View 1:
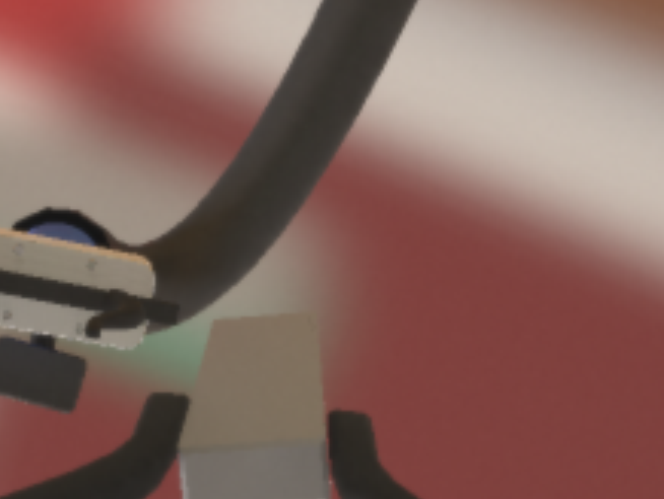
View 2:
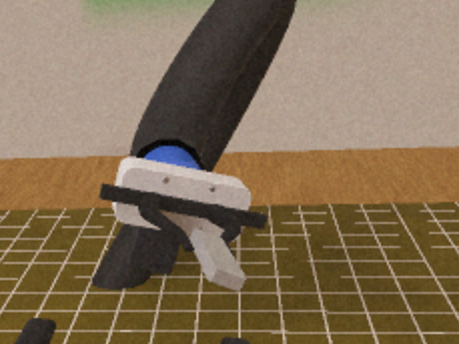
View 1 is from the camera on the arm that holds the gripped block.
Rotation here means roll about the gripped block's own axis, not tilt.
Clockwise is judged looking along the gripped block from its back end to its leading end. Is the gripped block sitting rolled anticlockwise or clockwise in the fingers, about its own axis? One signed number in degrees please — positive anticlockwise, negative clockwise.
10
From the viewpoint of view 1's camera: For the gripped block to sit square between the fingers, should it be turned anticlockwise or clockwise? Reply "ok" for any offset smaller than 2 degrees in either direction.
clockwise
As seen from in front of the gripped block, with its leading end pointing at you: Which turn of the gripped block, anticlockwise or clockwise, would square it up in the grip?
anticlockwise
